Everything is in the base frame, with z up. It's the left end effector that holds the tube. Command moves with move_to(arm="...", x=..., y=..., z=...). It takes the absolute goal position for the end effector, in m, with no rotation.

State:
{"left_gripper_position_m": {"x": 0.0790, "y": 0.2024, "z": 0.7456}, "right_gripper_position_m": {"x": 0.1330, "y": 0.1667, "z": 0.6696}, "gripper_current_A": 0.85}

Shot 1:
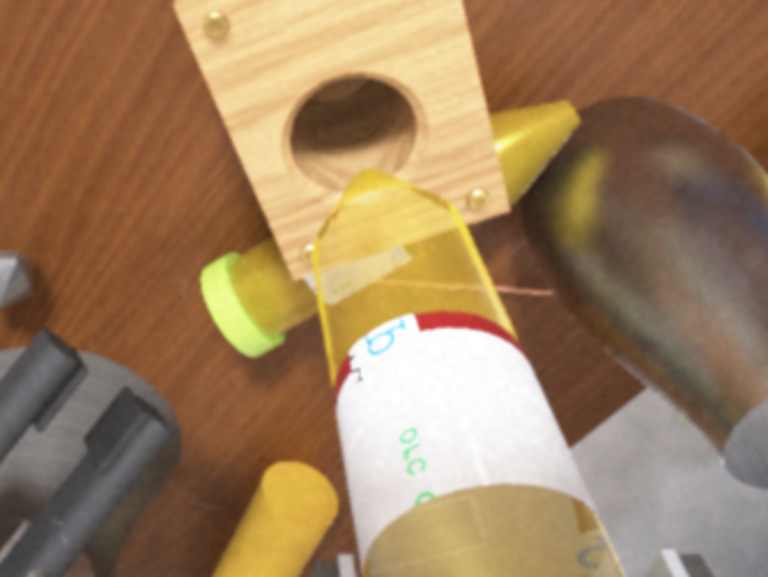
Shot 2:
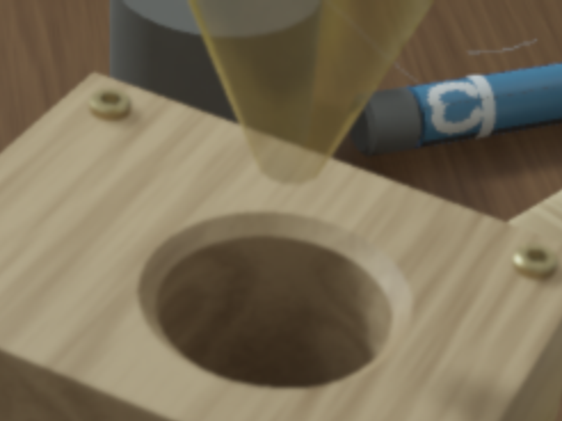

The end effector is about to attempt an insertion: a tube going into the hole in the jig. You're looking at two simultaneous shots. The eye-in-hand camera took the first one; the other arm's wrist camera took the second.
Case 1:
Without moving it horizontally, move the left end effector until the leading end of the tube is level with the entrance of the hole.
move_to(arm="left", x=0.0790, y=0.2024, z=0.7300)
